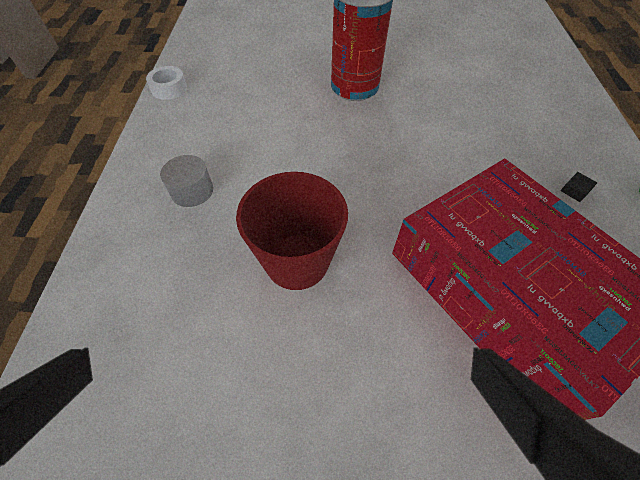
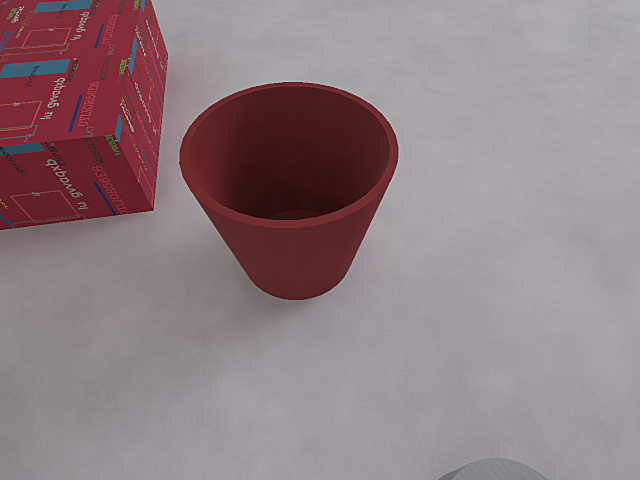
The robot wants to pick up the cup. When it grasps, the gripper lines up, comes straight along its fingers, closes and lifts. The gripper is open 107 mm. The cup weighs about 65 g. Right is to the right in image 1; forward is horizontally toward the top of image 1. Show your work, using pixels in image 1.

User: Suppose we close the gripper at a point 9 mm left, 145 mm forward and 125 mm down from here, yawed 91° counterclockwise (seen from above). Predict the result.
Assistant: Open fingertips: (295, 168) and (293, 277)
Their height above the table: 70 mm
Way in: clear.
The fingers overlap it by 14 mm from their tips.
Width at the pads: 86 mm
Once gripped, the pads press on it about 15° from head-on.
Weight: about 65 g
Center of mass: (295, 241)
The pads can hold that.
Answer: It's held firmly, and lifts cleanly.
